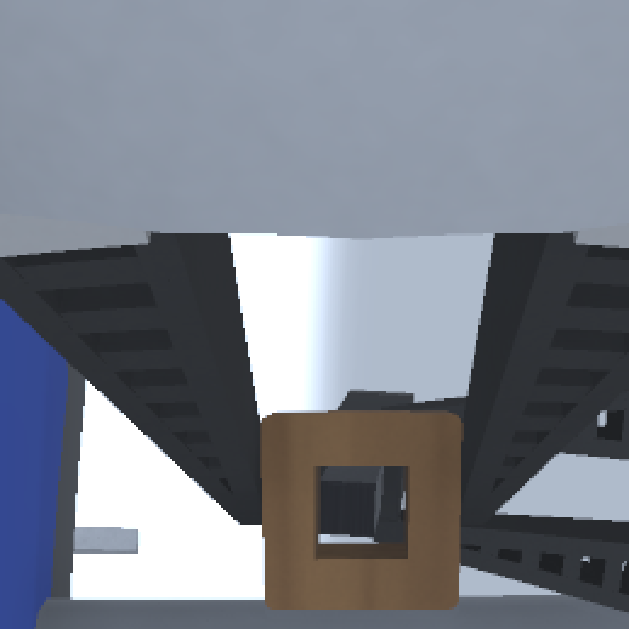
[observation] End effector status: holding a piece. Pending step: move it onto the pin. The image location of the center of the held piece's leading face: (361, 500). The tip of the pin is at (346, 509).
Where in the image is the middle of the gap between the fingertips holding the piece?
(361, 500)
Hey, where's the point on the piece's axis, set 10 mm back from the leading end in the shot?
(361, 510)
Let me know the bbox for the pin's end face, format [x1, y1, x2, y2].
[321, 484, 372, 535]
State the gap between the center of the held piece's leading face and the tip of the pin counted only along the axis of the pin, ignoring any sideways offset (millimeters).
2.5
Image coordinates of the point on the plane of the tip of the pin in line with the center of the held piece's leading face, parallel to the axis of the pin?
(363, 496)
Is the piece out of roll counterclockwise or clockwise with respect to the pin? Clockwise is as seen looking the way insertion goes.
counterclockwise
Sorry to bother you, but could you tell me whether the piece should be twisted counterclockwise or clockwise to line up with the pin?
Clockwise
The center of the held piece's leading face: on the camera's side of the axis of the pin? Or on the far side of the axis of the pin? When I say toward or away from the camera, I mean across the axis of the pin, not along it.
camera's side
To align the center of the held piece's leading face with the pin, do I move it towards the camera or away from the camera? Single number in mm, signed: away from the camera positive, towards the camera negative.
2.7
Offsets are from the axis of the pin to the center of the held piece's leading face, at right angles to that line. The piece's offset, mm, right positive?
1.6 mm
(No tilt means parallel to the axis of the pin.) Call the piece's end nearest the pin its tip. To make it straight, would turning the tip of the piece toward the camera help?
Yes
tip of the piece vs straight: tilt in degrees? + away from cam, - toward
+8°
